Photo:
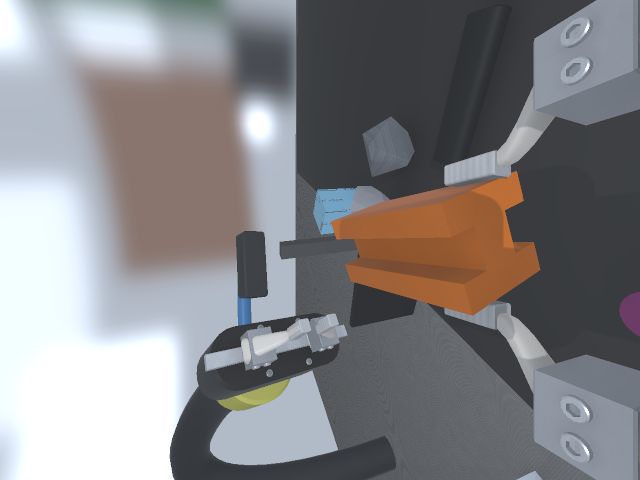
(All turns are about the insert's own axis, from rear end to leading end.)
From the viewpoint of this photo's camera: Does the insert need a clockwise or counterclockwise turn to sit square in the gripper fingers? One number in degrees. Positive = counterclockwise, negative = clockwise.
-20

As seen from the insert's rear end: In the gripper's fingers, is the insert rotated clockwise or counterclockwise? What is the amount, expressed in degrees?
Counterclockwise, 20°

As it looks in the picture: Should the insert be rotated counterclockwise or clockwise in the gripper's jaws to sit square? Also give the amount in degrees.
Clockwise, 20°

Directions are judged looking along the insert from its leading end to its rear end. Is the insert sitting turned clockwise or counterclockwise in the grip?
Clockwise
